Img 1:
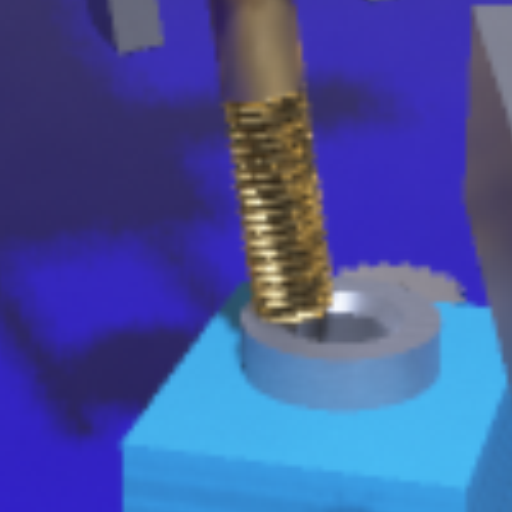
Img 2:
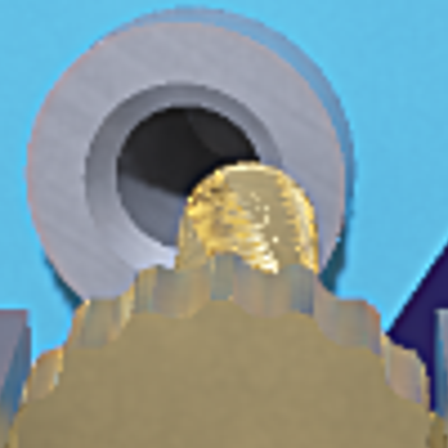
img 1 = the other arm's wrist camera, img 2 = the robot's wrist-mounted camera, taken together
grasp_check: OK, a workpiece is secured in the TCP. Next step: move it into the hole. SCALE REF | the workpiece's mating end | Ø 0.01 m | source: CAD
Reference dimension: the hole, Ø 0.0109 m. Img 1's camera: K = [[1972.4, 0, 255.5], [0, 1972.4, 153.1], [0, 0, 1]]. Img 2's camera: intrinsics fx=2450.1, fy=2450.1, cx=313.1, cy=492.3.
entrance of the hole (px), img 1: (341, 316)
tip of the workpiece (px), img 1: (294, 306)
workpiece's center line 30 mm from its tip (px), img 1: (260, 64)
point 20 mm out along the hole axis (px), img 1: (342, 156)
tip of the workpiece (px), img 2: (249, 228)
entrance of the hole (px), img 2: (184, 184)
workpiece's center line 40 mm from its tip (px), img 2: (232, 425)
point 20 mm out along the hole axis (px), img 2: (132, 253)
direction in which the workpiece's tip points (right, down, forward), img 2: [0.00, -0.38, 0.92]
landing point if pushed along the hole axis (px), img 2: (251, 225)
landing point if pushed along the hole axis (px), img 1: (294, 312)
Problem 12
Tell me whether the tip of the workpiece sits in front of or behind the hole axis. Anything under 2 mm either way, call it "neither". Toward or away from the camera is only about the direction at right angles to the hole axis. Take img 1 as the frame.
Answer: neither
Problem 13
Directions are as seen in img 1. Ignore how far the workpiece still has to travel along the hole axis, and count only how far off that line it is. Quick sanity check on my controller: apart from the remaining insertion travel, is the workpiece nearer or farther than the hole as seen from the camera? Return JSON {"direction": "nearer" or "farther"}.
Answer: {"direction": "farther"}
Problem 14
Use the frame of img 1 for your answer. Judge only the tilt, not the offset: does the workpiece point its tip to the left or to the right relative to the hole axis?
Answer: right
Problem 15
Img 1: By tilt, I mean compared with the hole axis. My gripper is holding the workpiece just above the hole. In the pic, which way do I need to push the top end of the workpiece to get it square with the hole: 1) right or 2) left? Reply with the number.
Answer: 1
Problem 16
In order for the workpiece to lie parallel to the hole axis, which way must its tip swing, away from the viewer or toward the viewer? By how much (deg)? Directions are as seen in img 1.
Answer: 0°
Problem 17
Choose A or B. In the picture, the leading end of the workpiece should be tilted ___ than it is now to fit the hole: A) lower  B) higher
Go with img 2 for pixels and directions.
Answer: A
